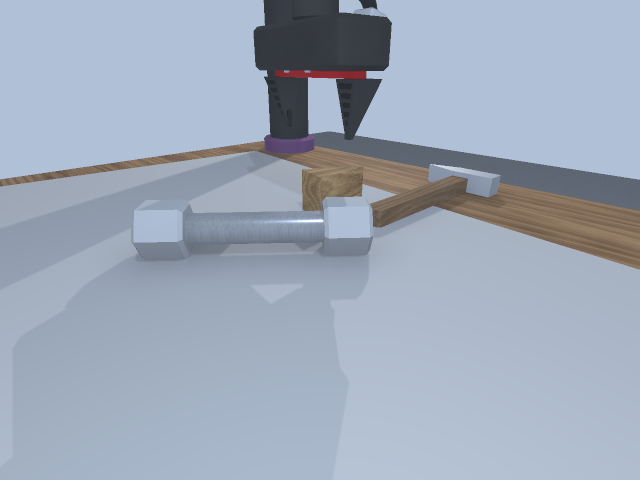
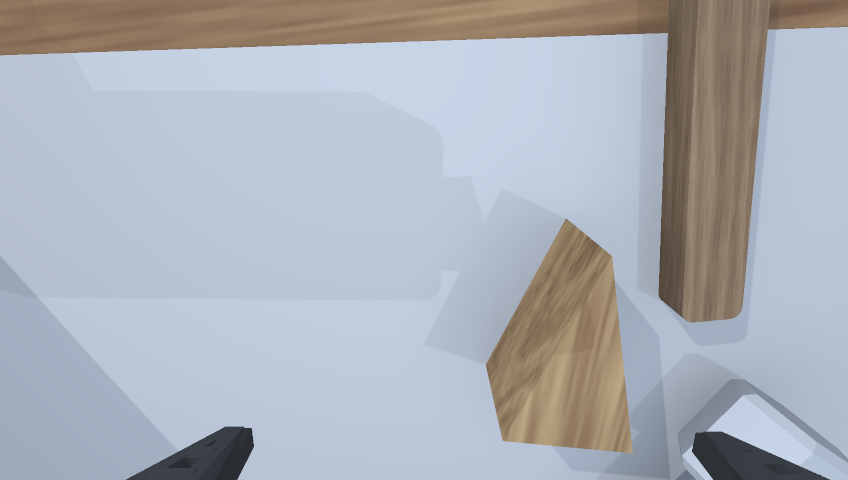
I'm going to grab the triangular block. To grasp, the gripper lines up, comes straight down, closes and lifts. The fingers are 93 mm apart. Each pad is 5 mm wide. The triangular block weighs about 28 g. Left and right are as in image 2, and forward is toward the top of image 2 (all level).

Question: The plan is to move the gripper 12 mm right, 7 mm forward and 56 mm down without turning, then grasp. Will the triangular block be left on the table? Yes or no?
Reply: No

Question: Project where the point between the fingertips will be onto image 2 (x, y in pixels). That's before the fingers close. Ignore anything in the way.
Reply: (493, 300)

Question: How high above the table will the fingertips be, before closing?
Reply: 16 mm

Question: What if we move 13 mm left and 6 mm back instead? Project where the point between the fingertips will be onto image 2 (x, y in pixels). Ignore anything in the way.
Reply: (411, 463)

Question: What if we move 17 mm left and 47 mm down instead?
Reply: (404, 332)

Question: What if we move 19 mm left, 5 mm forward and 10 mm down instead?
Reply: (387, 391)
